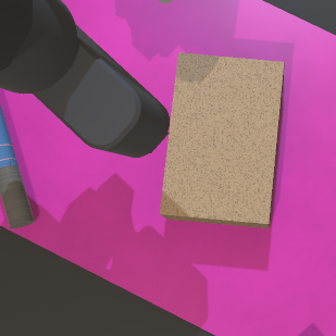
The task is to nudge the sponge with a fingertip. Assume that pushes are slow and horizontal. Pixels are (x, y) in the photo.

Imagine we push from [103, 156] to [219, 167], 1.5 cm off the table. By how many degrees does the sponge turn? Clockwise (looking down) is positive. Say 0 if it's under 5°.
-35
